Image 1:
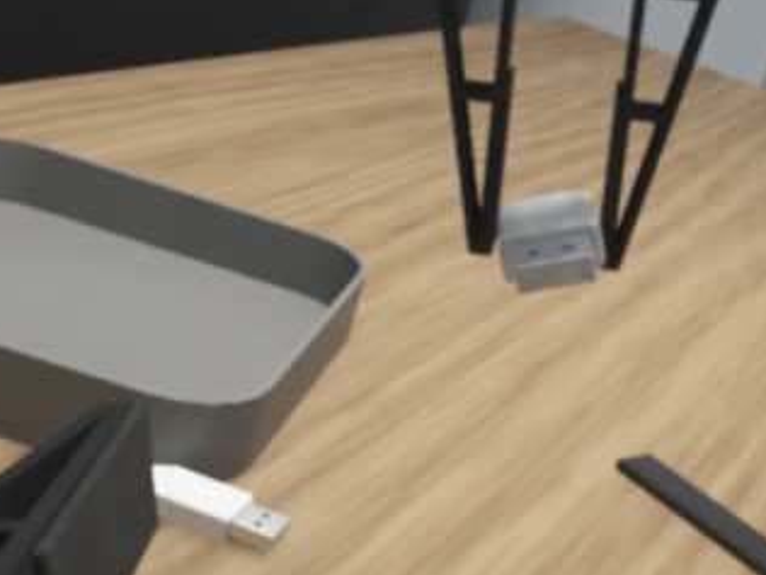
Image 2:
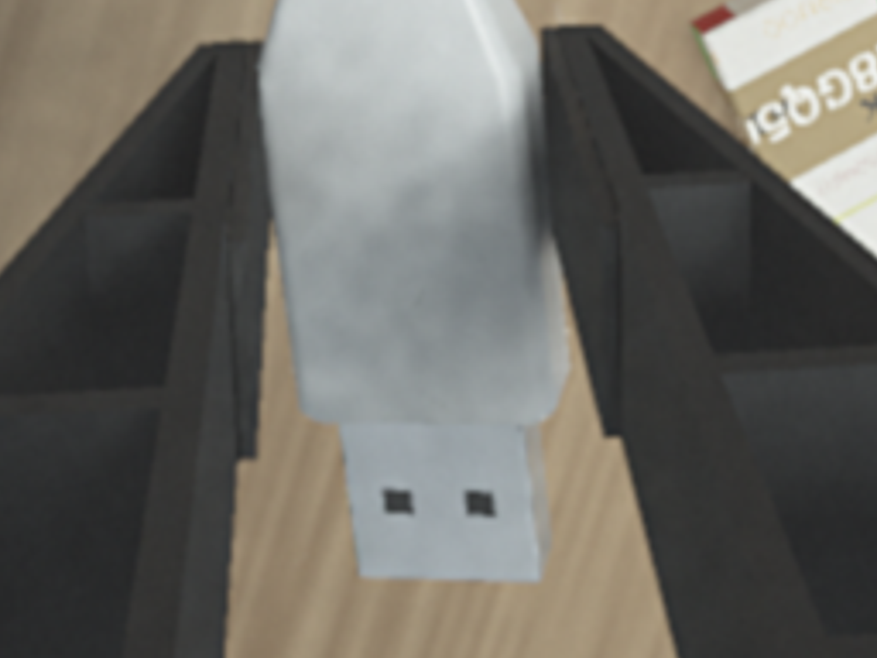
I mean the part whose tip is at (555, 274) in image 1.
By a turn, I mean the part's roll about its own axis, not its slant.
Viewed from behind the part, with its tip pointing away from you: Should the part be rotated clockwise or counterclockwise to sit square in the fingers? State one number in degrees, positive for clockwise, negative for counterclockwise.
-16
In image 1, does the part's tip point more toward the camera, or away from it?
toward
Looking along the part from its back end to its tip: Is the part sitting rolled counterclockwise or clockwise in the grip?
clockwise
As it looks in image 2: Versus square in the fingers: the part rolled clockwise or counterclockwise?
clockwise
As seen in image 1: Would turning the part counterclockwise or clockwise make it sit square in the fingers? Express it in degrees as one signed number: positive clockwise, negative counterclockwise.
16
